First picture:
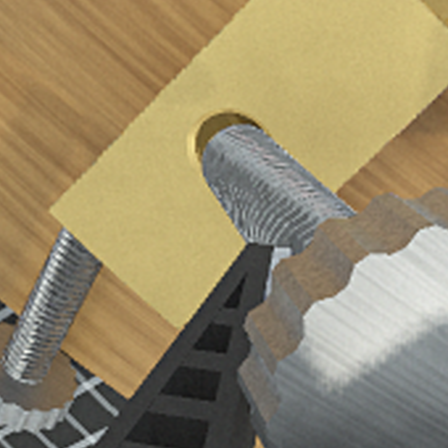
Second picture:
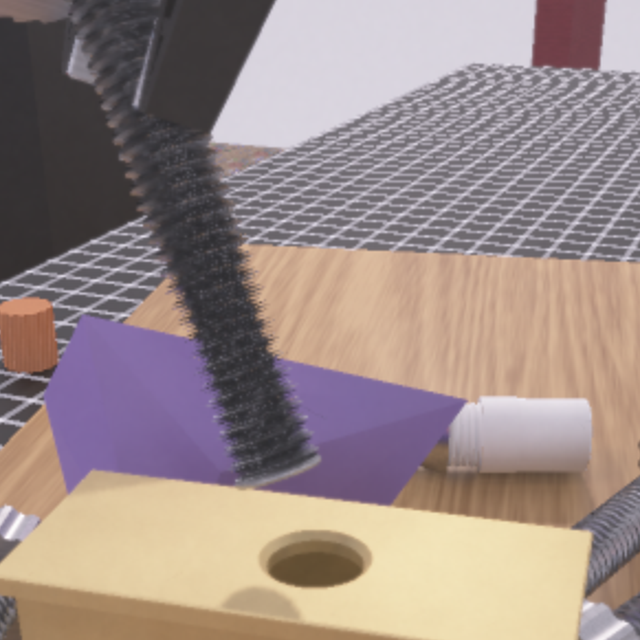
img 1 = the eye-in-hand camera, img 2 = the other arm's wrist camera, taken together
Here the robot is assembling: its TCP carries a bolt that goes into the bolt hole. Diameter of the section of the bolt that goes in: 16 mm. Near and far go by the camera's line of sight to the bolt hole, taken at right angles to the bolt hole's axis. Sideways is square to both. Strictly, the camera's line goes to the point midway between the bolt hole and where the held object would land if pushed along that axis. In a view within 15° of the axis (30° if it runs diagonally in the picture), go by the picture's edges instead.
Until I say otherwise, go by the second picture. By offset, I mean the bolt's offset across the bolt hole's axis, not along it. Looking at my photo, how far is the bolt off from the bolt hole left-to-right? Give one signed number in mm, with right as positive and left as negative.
-5.9 mm
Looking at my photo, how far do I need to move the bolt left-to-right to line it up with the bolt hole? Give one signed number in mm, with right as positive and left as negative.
+5.9 mm
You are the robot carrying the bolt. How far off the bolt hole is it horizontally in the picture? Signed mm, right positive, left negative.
-5.9 mm
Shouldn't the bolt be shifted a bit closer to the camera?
Yes
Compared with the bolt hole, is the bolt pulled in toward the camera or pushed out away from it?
Pushed out
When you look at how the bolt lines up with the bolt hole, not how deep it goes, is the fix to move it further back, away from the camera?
No
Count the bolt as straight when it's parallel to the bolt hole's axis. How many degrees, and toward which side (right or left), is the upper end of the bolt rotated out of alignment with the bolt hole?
18° to the left
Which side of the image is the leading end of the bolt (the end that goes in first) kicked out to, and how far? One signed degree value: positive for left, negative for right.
-18°
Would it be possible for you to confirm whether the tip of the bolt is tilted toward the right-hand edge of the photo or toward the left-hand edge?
It is tilted toward the right-hand edge.
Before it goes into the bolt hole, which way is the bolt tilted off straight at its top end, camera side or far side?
Far side
